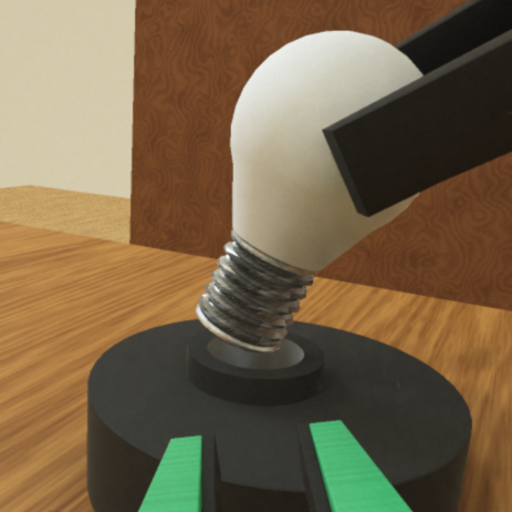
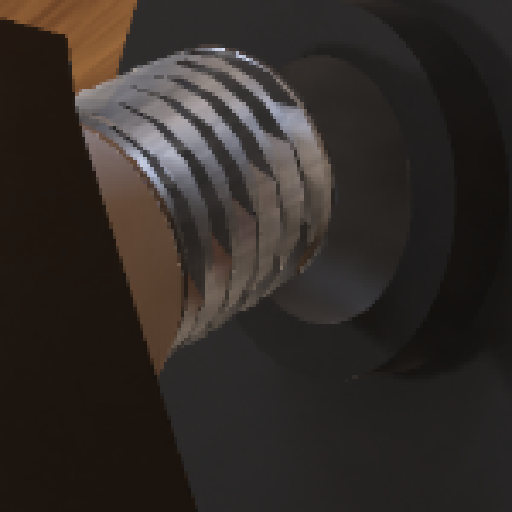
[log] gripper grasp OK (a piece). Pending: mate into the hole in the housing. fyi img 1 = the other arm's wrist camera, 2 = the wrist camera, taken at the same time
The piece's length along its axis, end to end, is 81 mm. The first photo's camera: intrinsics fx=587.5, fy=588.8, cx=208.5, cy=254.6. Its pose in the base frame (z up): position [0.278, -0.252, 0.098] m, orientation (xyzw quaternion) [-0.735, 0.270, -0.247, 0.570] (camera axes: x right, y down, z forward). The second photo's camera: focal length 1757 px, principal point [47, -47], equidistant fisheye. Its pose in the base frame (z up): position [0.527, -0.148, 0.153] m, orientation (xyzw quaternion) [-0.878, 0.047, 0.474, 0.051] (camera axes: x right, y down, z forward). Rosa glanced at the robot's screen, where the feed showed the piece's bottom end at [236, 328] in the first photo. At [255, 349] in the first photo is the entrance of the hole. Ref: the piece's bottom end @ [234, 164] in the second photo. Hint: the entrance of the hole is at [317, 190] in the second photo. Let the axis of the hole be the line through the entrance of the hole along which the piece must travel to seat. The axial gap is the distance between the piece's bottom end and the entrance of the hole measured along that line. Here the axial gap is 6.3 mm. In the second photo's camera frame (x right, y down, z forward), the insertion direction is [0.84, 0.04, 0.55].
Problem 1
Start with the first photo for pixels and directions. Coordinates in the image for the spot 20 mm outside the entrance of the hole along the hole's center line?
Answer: [260, 280]
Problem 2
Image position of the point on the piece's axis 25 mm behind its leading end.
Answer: [275, 249]
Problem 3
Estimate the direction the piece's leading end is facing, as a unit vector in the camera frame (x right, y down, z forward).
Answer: [-0.41, 0.87, 0.28]
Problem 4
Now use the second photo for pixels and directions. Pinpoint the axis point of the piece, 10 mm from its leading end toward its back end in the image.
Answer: [174, 196]
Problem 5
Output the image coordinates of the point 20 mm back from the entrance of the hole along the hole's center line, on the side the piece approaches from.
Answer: [157, 198]
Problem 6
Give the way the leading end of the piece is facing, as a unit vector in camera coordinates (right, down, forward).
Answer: [0.65, -0.22, 0.72]
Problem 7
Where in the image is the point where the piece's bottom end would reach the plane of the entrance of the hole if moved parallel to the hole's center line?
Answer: [281, 162]
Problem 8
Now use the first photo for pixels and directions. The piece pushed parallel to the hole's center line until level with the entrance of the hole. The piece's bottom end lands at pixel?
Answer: [234, 350]
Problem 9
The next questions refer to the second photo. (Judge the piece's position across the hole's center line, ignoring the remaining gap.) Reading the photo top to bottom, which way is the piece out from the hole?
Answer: Toward the top
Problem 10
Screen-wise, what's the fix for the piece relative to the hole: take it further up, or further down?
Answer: Take it further down on the screen.
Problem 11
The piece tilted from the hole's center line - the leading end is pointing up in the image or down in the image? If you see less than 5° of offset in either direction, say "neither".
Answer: Up
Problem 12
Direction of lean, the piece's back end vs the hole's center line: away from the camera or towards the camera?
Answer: Towards
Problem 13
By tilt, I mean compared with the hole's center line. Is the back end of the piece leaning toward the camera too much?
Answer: Yes
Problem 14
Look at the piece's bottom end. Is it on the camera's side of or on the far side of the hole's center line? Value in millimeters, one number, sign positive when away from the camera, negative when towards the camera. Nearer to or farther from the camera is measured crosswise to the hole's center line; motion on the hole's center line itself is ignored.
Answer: +5.3
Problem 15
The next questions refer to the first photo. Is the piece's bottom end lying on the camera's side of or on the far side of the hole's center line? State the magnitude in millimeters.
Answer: 1.9 mm to the camera's side
